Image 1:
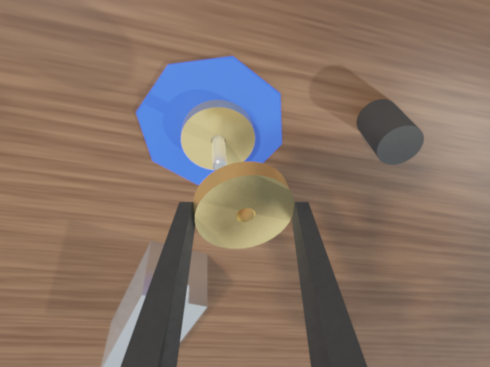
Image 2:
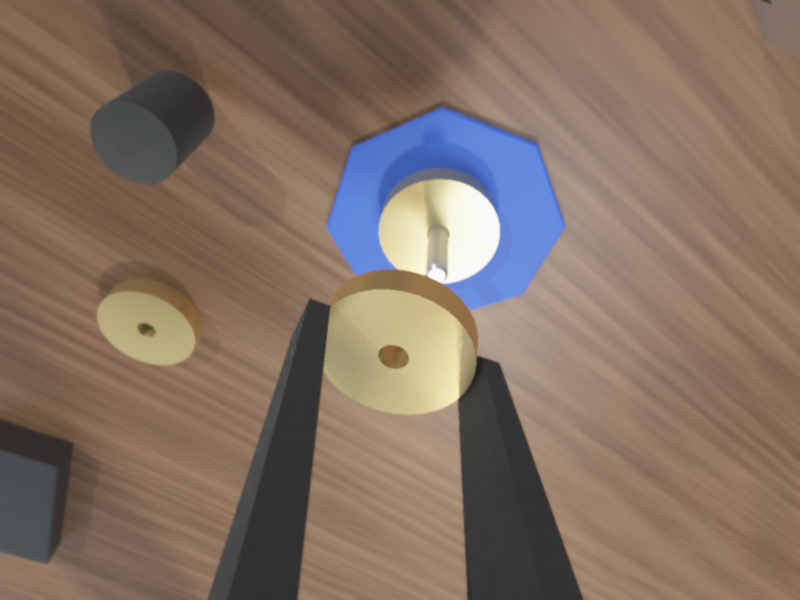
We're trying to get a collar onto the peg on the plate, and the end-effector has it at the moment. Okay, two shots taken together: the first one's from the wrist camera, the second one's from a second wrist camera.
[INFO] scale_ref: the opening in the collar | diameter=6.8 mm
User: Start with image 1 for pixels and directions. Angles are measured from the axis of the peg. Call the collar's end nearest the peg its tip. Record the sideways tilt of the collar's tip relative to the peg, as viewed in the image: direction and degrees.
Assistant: Left, 6°
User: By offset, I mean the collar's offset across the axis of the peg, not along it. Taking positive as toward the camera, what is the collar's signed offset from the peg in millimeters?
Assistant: +2 mm
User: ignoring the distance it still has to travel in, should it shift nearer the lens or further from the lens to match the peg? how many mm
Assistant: further from the lens, 2 mm
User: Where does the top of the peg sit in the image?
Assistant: (219,167)
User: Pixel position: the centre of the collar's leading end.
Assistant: (241,200)
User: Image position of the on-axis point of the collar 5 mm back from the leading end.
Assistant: (244,209)
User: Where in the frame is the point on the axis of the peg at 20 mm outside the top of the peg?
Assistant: (221,198)
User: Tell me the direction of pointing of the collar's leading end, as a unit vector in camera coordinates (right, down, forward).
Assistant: [-0.19, -0.61, 0.77]
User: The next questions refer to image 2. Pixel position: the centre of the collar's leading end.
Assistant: (399,334)
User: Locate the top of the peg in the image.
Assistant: (436,275)
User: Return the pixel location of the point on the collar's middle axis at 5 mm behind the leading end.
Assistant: (395,348)
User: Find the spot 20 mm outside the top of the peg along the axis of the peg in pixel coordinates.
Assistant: (434,325)
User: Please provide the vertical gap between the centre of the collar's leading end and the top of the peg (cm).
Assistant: 2.4 cm
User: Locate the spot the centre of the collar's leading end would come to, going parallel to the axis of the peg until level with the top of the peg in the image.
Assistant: (407,272)
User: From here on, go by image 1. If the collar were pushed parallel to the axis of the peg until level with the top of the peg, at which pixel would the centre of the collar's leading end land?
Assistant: (236,161)
